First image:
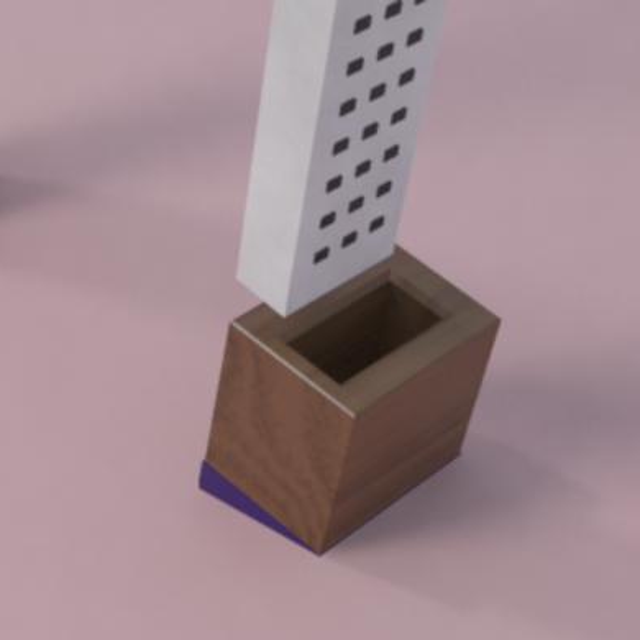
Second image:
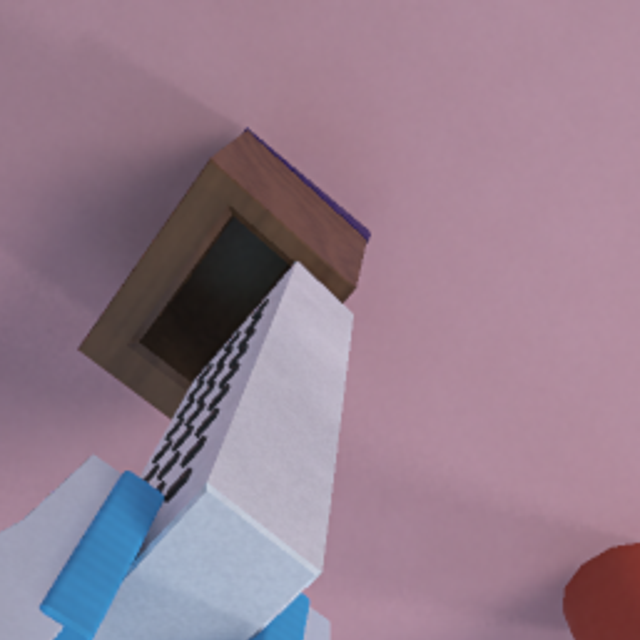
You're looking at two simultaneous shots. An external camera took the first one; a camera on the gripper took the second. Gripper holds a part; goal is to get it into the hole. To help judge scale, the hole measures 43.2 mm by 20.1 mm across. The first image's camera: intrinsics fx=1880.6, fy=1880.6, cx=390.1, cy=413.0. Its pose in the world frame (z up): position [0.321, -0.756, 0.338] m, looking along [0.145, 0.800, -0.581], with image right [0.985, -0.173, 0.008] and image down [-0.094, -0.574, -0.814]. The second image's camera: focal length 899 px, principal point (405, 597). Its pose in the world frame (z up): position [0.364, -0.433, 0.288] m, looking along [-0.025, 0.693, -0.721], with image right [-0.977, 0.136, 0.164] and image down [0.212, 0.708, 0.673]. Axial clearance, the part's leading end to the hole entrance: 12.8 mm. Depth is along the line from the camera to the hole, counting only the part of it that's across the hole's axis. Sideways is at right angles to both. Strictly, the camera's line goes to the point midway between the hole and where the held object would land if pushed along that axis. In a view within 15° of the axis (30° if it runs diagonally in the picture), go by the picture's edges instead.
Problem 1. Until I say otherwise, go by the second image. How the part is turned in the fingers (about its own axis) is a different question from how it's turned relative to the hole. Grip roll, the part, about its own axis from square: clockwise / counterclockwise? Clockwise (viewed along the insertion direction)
Clockwise
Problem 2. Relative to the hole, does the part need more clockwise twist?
No.
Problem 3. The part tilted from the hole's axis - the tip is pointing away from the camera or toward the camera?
Away
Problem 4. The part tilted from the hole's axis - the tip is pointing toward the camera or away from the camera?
Away
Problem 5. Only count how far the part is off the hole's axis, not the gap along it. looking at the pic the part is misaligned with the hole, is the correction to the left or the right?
to the left
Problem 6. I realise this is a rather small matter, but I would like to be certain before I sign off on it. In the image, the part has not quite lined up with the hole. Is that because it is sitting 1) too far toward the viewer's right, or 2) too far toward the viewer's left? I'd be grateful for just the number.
1
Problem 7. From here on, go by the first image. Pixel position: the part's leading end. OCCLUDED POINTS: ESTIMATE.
(315, 267)
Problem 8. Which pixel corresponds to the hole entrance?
(367, 325)
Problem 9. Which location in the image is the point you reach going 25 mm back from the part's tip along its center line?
(327, 196)
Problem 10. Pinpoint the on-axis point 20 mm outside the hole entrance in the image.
(380, 270)
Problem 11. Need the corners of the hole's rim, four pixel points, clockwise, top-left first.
(286, 338), (391, 274), (444, 313), (341, 380)
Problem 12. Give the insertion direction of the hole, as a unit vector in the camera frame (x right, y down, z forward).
[-0.19, 0.70, 0.69]
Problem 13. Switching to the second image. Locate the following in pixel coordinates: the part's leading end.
(272, 348)
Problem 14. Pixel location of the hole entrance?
(213, 309)
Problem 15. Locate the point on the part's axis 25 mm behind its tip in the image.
(260, 380)
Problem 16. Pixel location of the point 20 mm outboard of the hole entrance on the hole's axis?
(198, 332)
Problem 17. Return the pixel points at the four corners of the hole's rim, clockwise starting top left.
(230, 216), (294, 272), (199, 392), (136, 344)
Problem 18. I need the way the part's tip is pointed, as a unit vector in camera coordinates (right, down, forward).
[-0.02, -0.53, 0.85]
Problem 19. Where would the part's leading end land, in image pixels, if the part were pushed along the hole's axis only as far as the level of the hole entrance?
(278, 332)
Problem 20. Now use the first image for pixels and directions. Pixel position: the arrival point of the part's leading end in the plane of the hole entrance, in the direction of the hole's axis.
(307, 302)
